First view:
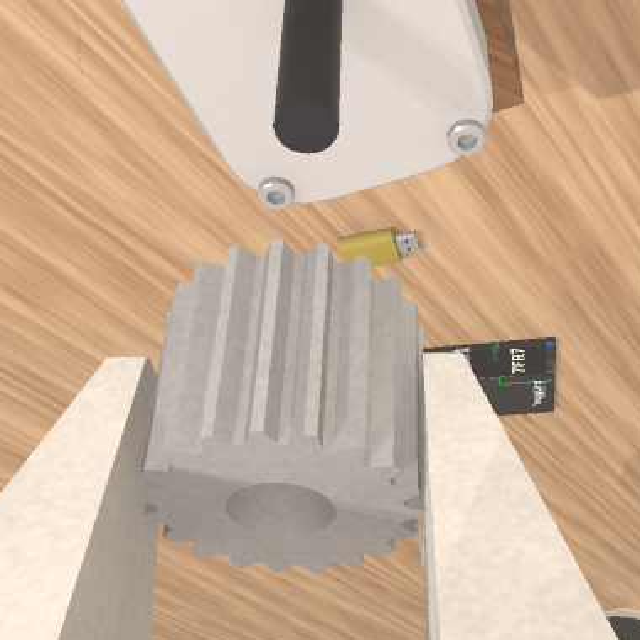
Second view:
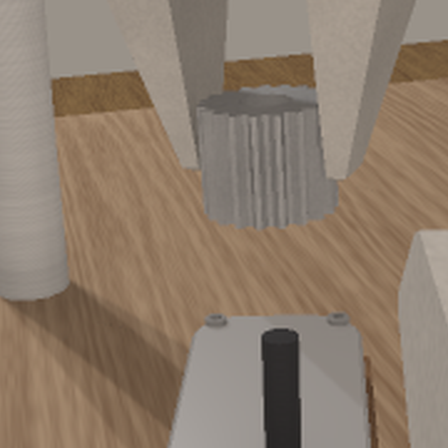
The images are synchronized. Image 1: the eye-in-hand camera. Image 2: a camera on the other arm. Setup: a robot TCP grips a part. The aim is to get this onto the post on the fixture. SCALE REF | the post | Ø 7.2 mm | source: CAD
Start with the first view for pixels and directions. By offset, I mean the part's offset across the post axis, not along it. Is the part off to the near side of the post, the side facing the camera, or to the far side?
far
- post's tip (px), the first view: (306, 127)
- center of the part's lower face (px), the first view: (296, 329)
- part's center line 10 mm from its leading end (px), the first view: (289, 415)
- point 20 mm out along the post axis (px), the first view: (298, 260)
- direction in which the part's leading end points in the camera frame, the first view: [0.02, -0.82, 0.58]
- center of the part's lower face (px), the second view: (270, 207)
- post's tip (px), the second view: (280, 336)
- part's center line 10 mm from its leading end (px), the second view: (268, 154)
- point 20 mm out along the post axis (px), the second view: (277, 237)
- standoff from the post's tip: 26.7 mm
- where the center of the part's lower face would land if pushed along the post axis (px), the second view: (274, 341)
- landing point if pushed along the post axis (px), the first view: (307, 146)
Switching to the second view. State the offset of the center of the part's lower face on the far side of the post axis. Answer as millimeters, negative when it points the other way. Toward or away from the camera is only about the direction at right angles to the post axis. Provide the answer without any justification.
-2.4
